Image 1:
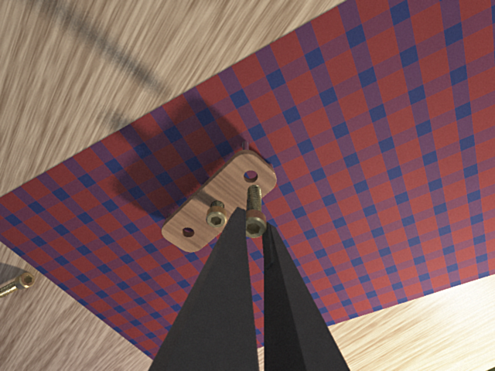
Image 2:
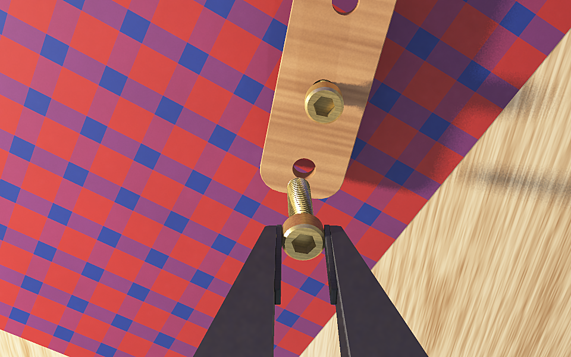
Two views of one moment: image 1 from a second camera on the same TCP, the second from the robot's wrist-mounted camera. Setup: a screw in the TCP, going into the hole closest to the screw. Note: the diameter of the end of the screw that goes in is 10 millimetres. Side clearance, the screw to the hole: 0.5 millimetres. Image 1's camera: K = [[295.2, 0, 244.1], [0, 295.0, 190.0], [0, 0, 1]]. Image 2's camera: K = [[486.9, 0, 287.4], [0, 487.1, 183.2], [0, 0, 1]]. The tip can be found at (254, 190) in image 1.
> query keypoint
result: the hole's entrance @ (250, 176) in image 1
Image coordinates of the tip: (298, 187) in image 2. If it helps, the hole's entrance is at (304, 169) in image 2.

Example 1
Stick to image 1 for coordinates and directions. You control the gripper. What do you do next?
Swing the screw's tail end 4° right, pivoting on its tip. Shift the screw 2 mm left and 1 mm towards the camera. Then push it straight in.
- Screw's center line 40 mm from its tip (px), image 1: (253, 224)
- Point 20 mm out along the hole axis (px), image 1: (251, 190)
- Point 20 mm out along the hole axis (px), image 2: (303, 189)
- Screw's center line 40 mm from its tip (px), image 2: (303, 237)
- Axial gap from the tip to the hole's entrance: 18 mm
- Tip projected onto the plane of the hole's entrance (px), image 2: (299, 168)
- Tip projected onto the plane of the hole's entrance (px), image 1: (253, 178)
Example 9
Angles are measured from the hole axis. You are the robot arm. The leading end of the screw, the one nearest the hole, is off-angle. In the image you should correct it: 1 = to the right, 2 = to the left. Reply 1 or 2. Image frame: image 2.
1
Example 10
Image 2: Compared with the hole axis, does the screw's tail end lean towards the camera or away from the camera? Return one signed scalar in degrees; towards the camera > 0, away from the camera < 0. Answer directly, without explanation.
+1
